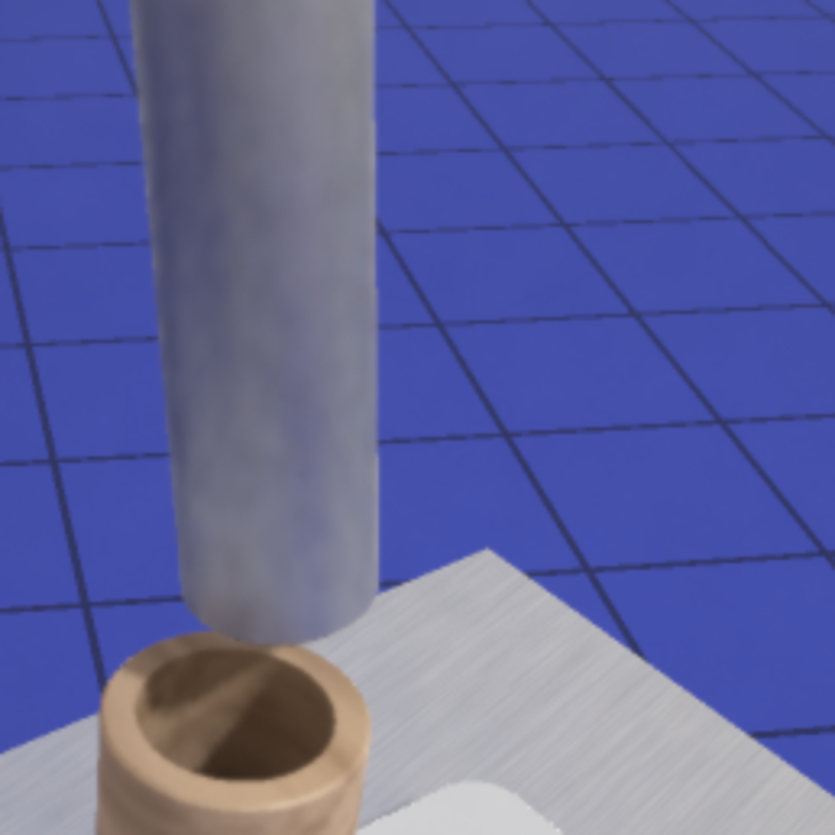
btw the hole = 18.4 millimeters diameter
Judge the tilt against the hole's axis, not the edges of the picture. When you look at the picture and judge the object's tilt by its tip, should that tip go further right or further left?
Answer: The tip should go further left.

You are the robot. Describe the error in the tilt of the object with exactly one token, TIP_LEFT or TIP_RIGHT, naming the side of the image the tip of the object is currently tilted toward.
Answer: TIP_RIGHT

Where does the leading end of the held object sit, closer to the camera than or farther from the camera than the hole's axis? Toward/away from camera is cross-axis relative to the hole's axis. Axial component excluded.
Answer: farther

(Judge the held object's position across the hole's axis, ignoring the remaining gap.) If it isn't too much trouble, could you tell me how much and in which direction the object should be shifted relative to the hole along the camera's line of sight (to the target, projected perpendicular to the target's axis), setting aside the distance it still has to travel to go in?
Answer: 7.6 mm toward the camera

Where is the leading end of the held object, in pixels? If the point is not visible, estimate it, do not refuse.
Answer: (279, 592)

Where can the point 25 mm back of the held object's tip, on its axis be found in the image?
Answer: (268, 357)

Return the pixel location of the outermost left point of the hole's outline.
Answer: (135, 701)

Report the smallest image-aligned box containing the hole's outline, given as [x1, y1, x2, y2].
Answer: [134, 648, 335, 781]

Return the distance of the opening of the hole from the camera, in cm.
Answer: 16.6 cm

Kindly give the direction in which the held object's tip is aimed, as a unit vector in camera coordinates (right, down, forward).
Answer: [0.10, 0.82, 0.57]

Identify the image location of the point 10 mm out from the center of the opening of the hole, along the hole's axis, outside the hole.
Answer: (242, 626)

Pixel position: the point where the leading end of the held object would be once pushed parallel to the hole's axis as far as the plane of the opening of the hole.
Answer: (272, 663)

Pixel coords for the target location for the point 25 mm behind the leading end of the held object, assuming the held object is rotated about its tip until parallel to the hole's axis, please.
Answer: (303, 356)

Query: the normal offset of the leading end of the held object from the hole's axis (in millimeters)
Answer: 8.2
